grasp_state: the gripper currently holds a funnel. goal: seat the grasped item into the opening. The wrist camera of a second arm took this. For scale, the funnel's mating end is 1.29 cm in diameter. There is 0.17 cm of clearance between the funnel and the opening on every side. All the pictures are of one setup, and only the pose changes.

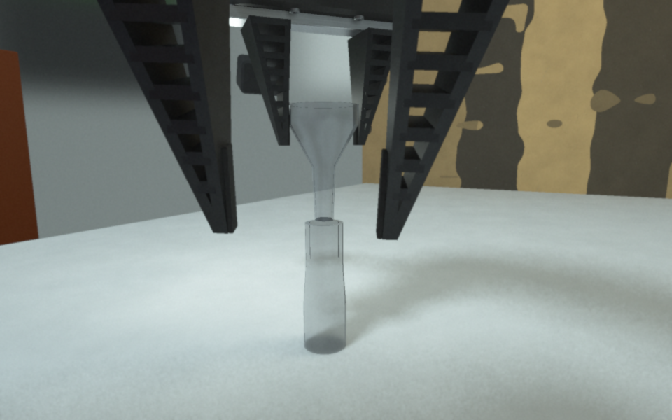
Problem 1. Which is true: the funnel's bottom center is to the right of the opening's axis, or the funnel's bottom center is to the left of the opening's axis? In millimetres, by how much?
0.0 mm
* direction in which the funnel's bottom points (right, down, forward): [0.00, 0.99, 0.15]

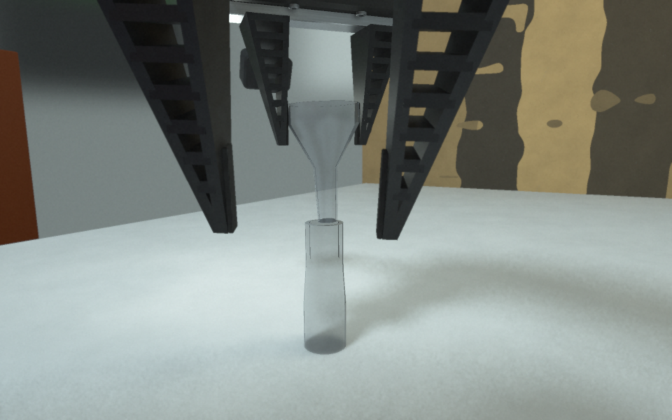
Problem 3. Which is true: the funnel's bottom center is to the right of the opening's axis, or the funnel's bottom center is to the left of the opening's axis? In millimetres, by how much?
right, 1.9 mm
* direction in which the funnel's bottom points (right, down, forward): [0.04, 0.98, 0.17]

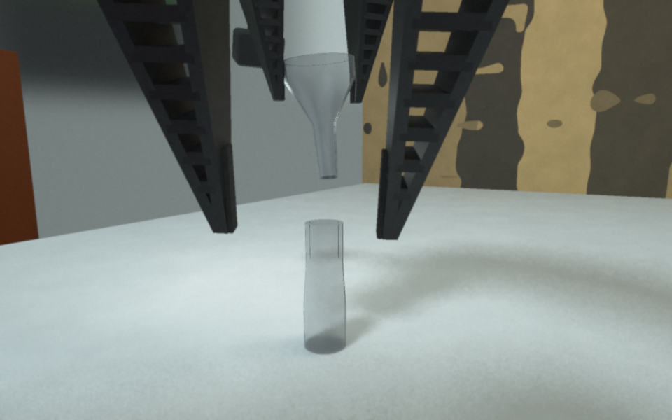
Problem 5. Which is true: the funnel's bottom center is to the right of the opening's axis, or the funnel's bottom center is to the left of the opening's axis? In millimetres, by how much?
right, 2.6 mm
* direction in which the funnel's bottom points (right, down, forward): [0.08, 0.98, 0.19]

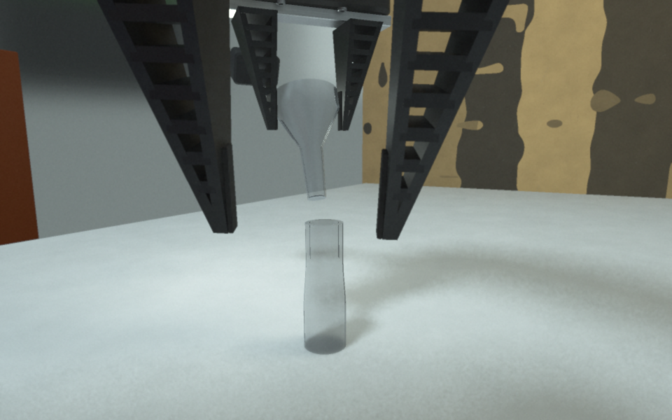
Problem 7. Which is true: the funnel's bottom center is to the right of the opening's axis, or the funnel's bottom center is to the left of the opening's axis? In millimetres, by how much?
left, 3.9 mm
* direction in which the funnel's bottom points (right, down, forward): [0.12, 0.97, -0.19]
